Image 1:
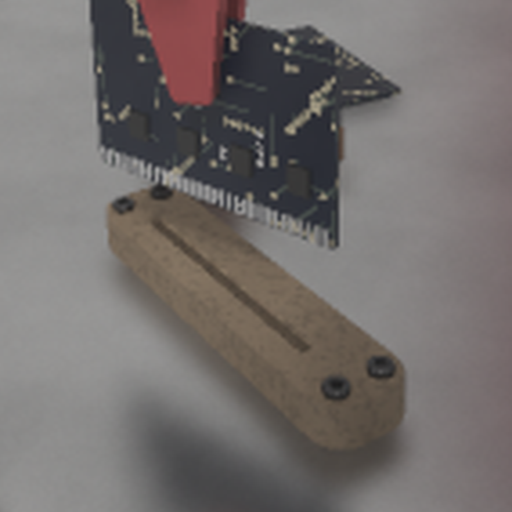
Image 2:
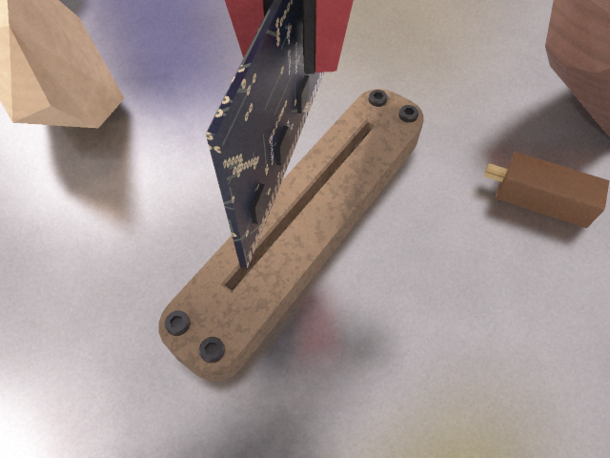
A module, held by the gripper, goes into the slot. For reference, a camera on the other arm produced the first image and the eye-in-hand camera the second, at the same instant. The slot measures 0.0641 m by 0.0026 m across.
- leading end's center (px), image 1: [210, 201]
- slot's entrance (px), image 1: [222, 276]
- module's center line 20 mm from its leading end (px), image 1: [207, 114]
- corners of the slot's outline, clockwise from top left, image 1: [147, 219], [157, 216], [312, 345], [301, 350]
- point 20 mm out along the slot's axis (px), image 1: [216, 195]
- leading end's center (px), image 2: [291, 147]
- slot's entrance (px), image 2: [306, 196]
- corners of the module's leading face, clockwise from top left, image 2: [324, 55], [330, 56], [249, 264], [242, 262]
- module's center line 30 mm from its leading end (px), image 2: [289, 42]
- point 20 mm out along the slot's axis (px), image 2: [306, 148]
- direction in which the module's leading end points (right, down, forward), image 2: [-0.01, 0.47, 0.88]
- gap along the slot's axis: 2.05 cm
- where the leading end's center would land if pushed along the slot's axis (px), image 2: [293, 197]
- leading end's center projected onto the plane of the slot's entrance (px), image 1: [216, 284]
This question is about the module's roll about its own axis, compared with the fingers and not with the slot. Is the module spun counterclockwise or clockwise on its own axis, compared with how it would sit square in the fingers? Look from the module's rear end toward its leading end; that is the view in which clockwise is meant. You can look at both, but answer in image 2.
clockwise
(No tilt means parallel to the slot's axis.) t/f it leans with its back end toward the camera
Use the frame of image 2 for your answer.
true
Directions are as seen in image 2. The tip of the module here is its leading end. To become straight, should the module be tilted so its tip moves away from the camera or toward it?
It should be tilted so its tip moves toward the camera.
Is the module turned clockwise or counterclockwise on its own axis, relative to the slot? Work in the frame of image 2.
counterclockwise
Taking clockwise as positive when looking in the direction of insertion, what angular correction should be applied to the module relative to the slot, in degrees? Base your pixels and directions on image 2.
19.2°
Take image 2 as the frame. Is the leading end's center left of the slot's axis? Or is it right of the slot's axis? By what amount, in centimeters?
left, 0.34 cm
